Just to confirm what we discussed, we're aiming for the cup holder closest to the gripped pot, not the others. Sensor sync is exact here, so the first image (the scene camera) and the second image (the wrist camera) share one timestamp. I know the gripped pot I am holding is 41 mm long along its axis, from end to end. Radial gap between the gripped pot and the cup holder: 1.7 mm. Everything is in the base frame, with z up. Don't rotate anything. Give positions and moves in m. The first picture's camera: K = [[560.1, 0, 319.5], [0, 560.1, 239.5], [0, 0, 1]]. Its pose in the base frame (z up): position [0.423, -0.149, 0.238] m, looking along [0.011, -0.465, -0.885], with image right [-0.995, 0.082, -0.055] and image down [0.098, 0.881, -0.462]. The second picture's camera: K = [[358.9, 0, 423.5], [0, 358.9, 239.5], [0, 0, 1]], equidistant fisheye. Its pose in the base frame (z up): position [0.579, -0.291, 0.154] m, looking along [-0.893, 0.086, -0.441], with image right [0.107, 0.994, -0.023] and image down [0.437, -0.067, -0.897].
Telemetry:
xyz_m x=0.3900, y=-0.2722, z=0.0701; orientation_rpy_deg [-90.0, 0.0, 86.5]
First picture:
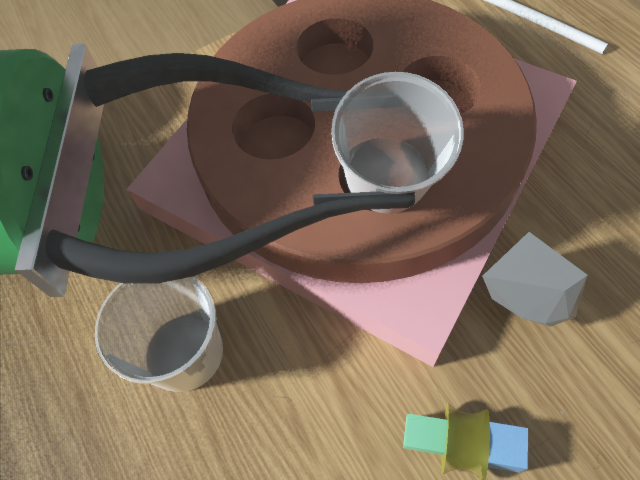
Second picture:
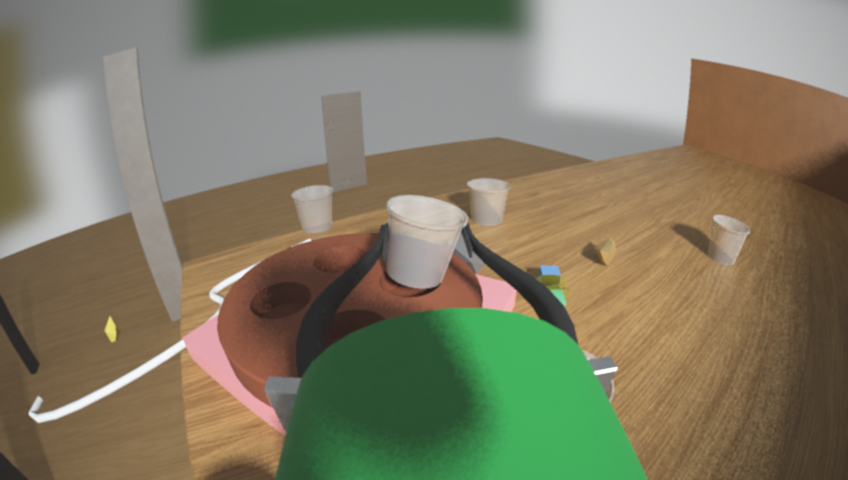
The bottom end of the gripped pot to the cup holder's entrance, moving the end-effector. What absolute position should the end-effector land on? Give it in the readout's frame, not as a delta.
x=0.3913, y=-0.2751, z=0.0663
